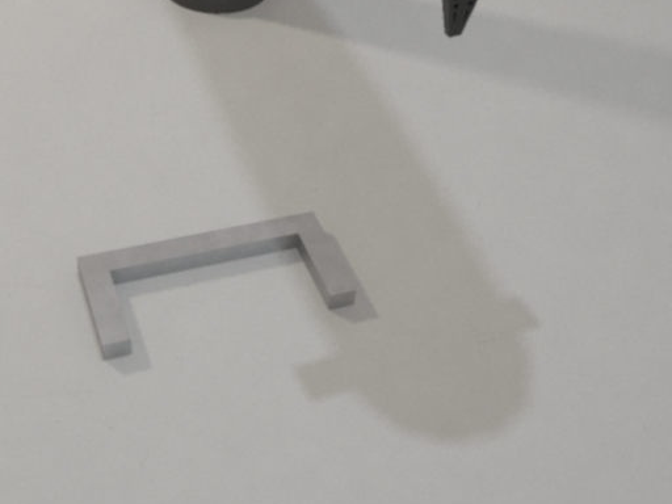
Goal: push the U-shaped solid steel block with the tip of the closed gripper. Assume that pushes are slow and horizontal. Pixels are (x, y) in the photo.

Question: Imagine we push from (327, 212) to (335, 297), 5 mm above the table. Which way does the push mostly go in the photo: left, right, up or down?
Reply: down

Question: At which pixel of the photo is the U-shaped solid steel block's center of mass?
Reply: (208, 266)

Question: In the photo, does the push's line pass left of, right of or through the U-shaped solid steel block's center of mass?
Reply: Right of it

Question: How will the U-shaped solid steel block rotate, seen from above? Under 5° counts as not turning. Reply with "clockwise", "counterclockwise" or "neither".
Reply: clockwise
